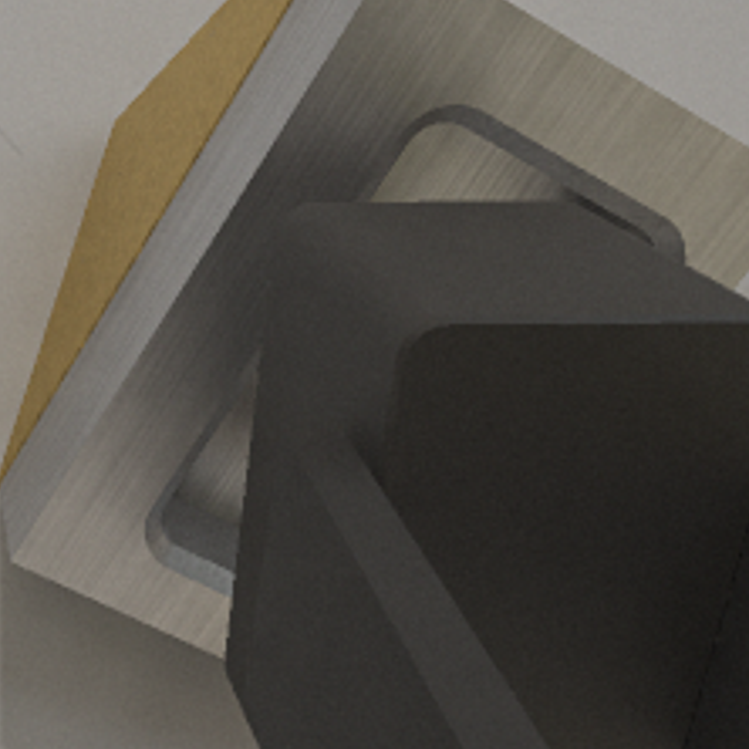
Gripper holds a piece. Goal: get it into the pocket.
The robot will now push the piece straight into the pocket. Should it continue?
No. Tilt the piece's back end 3° toward the bottom of the picture, pivoting on its leading end. Roll it 27° clockwise, as seen from its back end. Shift the piece 4.5 mm to the right. Then push it straight in.
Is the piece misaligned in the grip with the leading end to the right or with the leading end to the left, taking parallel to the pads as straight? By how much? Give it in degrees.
left, 1°
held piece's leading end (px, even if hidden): (393, 461)
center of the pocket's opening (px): (402, 404)
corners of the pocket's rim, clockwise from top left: (438, 113), (680, 252), (371, 645), (150, 540)
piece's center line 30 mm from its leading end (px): (517, 609)
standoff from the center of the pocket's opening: 12.9 mm
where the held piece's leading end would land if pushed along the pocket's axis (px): (356, 407)
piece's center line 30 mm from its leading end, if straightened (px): (505, 624)
